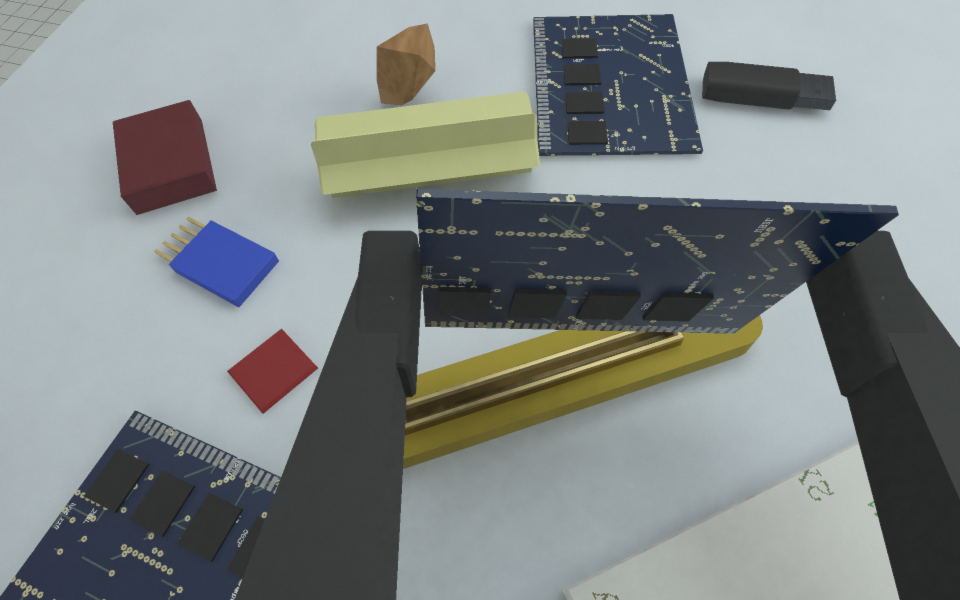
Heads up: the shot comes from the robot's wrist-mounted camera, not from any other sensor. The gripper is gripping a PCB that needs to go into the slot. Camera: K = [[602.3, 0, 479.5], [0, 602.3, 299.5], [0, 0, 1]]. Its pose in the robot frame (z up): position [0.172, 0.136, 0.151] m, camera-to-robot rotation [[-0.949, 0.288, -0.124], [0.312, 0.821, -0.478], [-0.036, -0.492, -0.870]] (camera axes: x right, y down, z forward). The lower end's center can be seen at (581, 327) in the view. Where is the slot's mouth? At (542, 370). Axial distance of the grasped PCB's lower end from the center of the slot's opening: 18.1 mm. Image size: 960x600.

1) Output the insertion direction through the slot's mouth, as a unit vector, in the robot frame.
[0.00, 0.00, -1.00]
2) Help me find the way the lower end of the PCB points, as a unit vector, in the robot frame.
[0.05, -0.15, -0.99]
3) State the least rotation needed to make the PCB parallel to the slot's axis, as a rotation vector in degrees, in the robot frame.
[9, 3, 0]
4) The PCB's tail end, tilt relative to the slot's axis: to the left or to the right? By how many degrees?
Right, 7°
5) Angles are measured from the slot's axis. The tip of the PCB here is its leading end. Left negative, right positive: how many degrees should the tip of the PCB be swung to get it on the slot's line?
7°
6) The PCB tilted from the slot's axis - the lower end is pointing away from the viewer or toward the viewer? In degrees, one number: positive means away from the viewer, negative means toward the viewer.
6
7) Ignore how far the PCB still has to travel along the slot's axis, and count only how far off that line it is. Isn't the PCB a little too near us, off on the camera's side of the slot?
No
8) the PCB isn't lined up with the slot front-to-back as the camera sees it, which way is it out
back, away from the camera
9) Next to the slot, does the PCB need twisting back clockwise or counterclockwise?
counterclockwise
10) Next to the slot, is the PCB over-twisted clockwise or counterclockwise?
clockwise
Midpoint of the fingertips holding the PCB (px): (619, 251)
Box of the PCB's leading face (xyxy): [431, 320, 727, 333]
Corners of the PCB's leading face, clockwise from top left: (431, 320), (726, 327), (727, 333), (431, 327)
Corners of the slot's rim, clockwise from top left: (402, 409), (669, 323), (674, 333), (405, 420)
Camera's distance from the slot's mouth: 15.0 cm
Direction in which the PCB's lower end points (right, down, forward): [-0.06, 0.38, 0.92]
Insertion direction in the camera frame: [0.04, 0.49, 0.87]
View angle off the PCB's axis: 23°
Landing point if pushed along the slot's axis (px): (573, 360)
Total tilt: 9°
